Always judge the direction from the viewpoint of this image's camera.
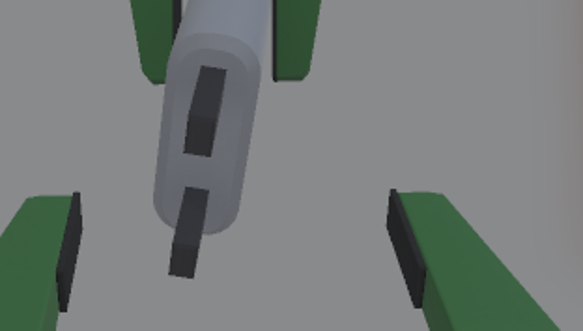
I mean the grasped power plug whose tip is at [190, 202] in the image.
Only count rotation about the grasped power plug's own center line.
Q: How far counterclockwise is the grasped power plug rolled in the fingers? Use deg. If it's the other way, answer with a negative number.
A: -11.2
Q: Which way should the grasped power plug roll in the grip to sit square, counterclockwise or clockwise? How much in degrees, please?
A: Counterclockwise, 11.2 deg
